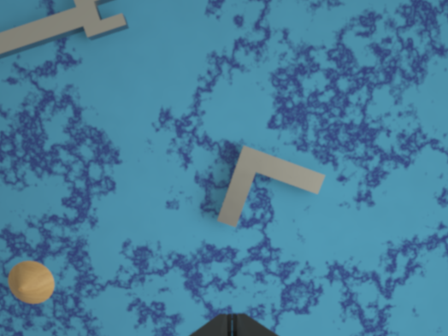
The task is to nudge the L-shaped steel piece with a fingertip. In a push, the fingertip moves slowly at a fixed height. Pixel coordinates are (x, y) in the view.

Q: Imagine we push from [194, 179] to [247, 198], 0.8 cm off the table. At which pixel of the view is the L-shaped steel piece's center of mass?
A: [262, 180]

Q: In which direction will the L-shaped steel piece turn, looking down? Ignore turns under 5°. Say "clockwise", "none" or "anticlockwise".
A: anticlockwise
